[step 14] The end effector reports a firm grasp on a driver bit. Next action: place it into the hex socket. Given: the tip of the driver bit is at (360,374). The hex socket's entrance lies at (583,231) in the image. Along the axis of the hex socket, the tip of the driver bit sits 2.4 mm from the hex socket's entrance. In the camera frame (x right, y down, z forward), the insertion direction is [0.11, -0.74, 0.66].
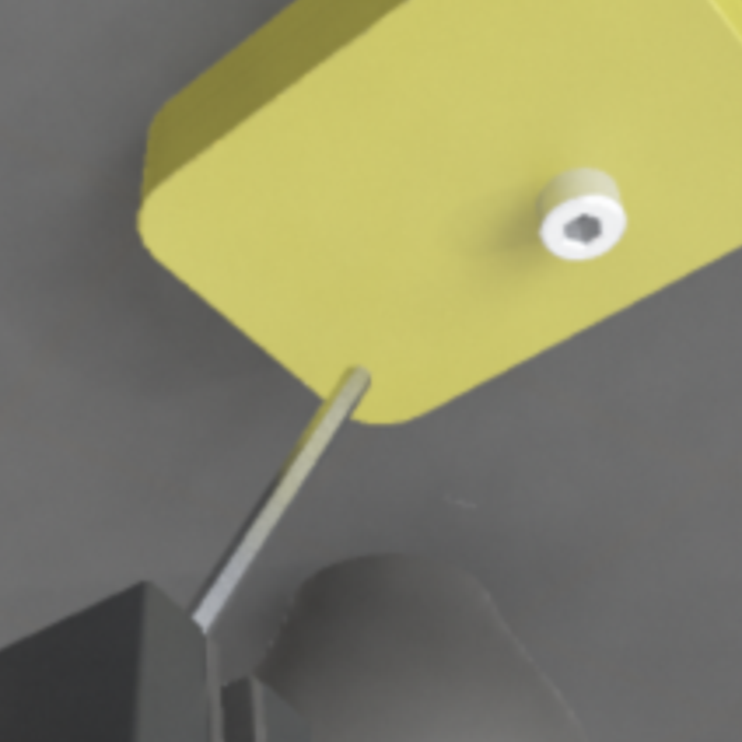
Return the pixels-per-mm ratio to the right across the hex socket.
10.1
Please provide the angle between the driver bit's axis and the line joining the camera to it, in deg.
45°
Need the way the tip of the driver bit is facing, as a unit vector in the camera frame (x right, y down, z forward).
[0.51, -0.63, 0.58]
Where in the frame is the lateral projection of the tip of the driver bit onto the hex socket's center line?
(586,245)
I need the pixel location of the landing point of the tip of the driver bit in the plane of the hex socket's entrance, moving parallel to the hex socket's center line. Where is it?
(359,360)
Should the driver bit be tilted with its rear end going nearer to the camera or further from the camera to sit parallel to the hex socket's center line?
further
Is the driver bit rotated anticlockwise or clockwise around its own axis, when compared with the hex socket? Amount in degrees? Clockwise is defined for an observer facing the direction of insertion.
Can't tell exactly from this view: somewhere between 28° clockwise and 4° anticlockwise. A closer look or another angle would help.
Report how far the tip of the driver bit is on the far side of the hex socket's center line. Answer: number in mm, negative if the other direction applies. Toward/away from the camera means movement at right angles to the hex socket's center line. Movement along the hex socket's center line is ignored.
14.8
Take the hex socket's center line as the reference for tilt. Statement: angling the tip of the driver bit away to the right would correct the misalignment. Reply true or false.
false
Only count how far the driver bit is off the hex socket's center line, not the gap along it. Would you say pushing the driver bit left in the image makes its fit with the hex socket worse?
Yes
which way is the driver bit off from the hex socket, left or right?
left
